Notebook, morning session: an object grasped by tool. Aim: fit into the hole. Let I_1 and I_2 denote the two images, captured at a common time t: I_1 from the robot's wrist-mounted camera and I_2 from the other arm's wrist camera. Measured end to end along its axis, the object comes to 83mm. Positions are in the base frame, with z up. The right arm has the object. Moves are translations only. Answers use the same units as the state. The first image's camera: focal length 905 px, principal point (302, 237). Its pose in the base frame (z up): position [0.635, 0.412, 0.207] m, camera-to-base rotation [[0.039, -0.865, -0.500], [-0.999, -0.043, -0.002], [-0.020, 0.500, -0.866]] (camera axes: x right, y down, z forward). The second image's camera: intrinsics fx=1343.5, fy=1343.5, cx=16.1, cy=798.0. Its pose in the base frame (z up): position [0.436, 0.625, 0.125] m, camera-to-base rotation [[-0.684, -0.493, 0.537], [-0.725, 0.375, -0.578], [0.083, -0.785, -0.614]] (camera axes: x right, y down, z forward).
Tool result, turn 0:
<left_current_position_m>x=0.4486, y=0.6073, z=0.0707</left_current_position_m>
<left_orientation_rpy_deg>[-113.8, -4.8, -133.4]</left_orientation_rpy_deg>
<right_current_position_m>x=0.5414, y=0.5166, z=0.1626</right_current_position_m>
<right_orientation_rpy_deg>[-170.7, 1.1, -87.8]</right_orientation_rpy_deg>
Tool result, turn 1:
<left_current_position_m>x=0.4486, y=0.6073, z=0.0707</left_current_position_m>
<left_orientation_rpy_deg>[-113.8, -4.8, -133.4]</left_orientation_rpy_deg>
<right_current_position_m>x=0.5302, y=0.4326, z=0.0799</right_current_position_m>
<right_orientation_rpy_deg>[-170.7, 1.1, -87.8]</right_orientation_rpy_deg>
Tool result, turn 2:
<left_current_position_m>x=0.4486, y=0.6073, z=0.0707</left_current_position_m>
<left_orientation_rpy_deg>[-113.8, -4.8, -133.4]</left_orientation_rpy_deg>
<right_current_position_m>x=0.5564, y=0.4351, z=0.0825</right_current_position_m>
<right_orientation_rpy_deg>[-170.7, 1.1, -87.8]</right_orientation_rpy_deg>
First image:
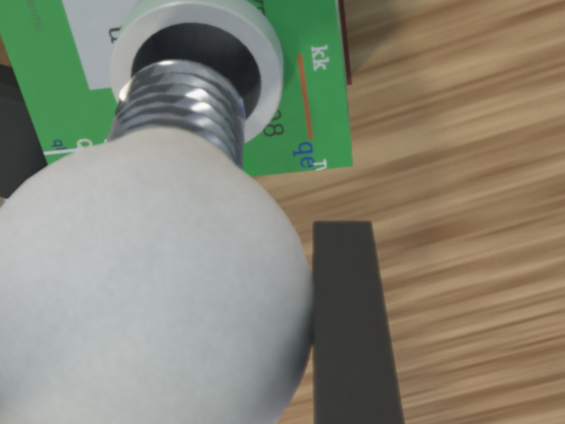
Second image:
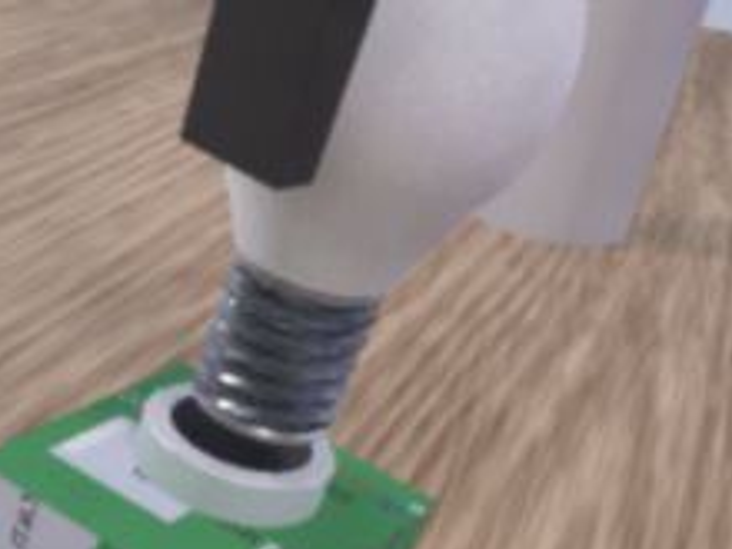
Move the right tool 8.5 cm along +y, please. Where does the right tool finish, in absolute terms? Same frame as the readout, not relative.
x=0.5564, y=0.5201, z=0.0825
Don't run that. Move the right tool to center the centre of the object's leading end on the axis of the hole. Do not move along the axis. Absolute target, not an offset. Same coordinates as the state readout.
x=0.5597, y=0.4328, z=0.0830
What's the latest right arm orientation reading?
[-170.7, 1.1, -87.8]
